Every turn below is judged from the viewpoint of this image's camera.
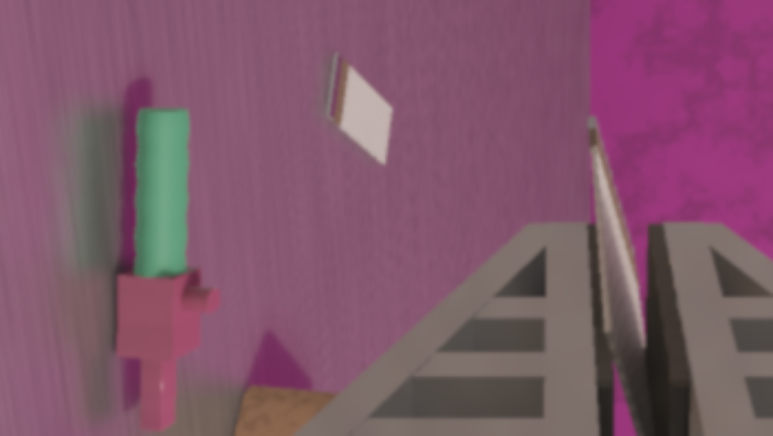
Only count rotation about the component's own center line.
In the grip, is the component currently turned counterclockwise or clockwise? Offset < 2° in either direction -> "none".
Counterclockwise
